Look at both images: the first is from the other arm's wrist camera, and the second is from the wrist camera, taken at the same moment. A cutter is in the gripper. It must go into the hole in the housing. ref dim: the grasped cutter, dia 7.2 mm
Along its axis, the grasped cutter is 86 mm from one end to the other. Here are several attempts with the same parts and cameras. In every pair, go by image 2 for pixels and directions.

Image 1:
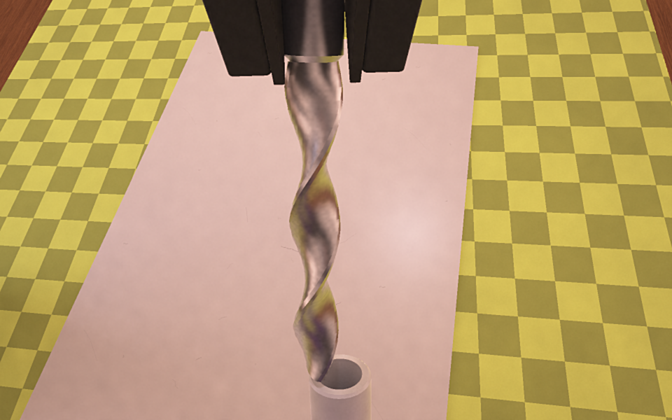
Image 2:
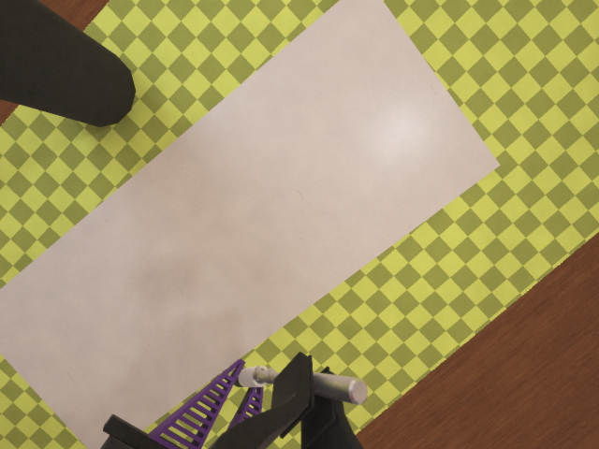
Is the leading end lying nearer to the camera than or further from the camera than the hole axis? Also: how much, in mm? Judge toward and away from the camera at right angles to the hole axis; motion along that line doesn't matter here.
nearer, 3.4 mm
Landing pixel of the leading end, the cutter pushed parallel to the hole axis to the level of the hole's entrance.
(255, 372)
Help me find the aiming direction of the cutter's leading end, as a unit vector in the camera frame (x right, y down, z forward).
[-0.47, 0.34, 0.81]
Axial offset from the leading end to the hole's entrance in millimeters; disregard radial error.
1.9 mm

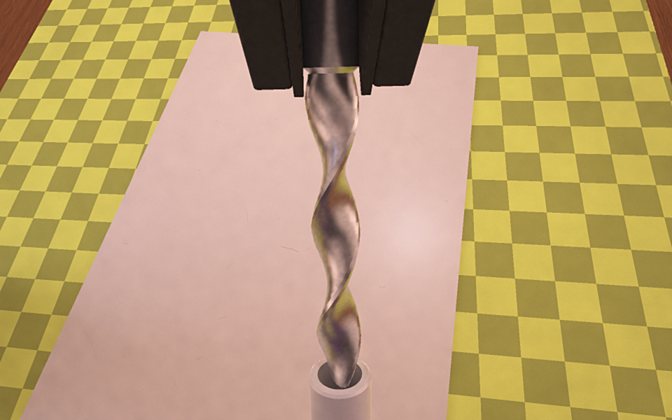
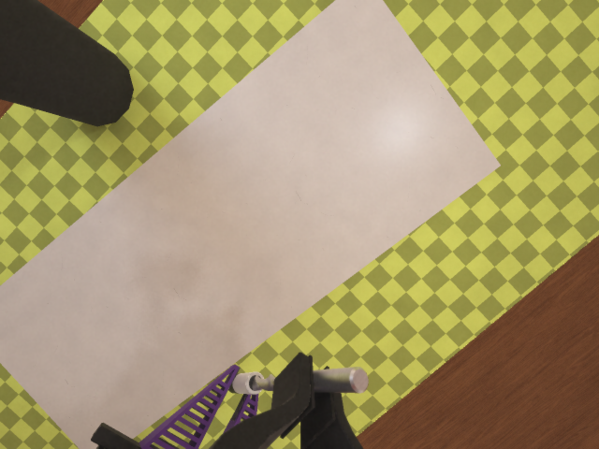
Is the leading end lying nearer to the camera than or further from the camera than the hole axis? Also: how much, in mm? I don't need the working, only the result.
0.0 mm
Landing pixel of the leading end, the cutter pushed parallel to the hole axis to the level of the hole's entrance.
(255, 382)
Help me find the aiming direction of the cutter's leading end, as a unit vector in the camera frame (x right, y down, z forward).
[-0.48, 0.42, 0.77]
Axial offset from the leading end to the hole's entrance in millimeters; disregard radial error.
0.2 mm

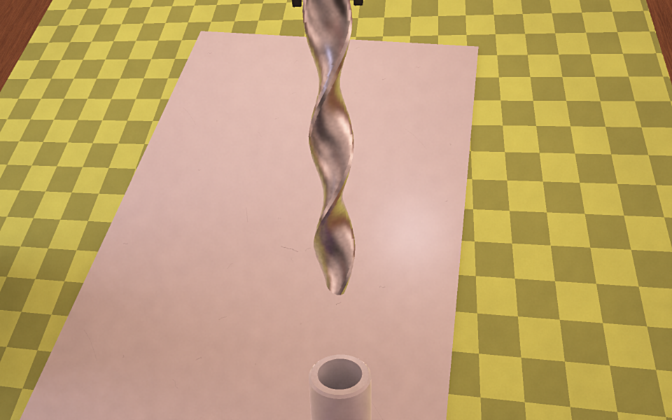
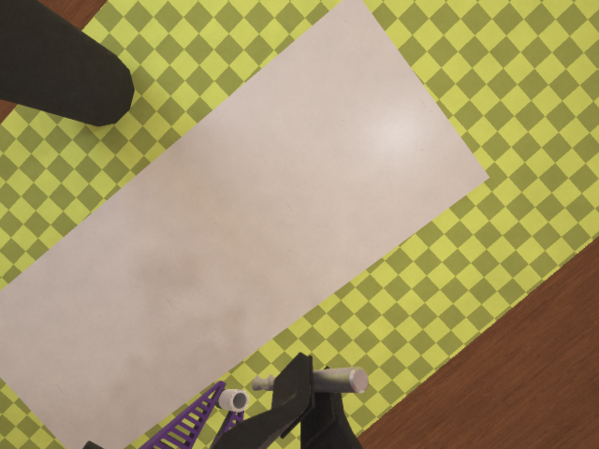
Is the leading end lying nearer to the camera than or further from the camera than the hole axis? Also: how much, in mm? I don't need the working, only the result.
further, 3.7 mm
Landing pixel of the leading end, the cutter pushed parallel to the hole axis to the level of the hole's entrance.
(248, 383)
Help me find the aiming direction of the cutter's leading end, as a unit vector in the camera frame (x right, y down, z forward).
[-0.48, 0.42, 0.77]
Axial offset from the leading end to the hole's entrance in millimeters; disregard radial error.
11.5 mm

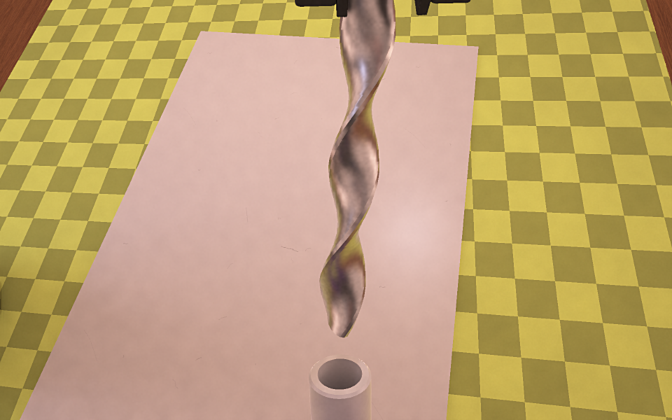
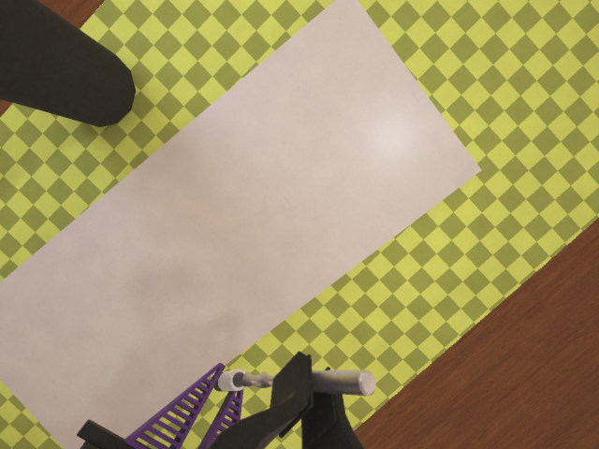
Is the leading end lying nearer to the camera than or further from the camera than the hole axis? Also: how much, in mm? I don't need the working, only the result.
0.0 mm
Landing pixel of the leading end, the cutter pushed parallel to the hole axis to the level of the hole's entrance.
(239, 379)
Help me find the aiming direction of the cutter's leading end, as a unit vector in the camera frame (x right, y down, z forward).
[-0.57, 0.36, 0.74]
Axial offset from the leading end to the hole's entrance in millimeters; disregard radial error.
9.6 mm

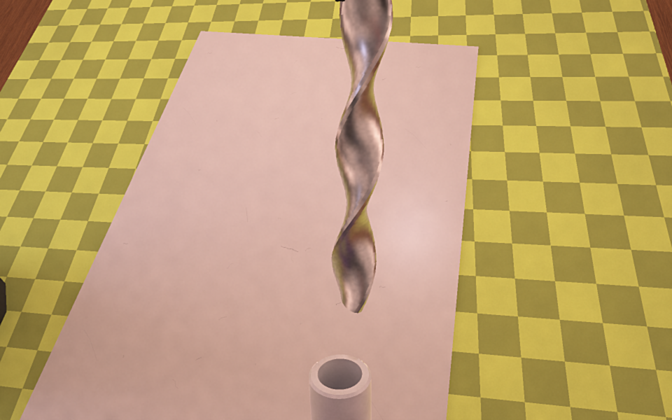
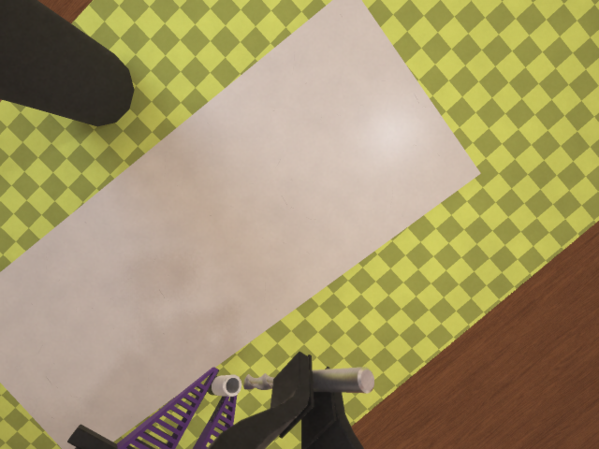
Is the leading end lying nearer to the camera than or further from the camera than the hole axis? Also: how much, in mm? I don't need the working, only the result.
further, 3.5 mm
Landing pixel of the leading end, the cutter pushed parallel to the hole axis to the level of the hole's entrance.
(239, 382)
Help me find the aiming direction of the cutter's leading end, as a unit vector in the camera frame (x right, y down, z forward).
[-0.55, 0.39, 0.73]
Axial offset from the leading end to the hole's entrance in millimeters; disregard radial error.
11.7 mm

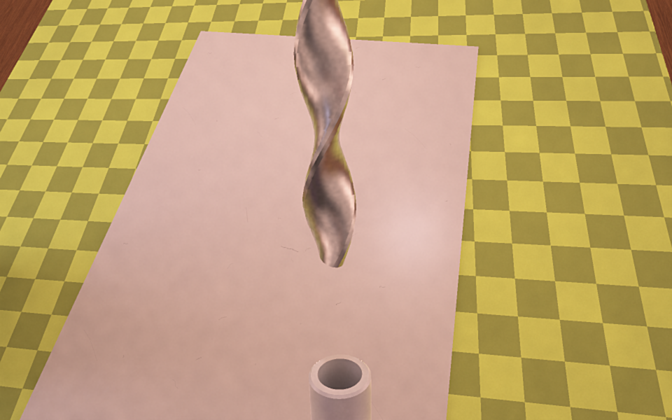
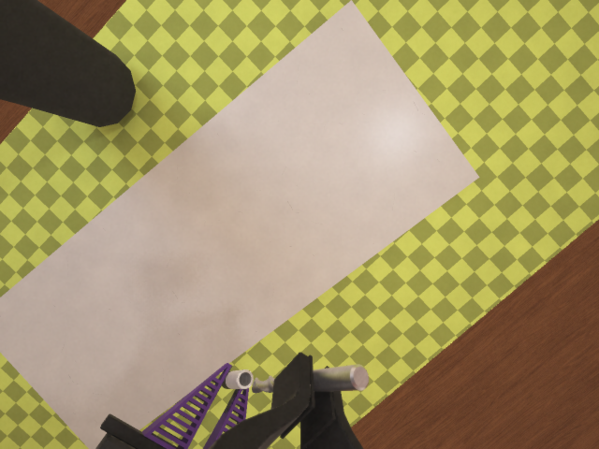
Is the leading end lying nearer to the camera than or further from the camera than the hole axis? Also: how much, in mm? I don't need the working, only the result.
nearer, 2.6 mm
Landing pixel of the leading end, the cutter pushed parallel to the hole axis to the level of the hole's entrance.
(240, 385)
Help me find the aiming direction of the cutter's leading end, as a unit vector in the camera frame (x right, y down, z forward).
[-0.48, 0.44, 0.76]
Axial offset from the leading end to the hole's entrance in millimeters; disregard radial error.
23.3 mm
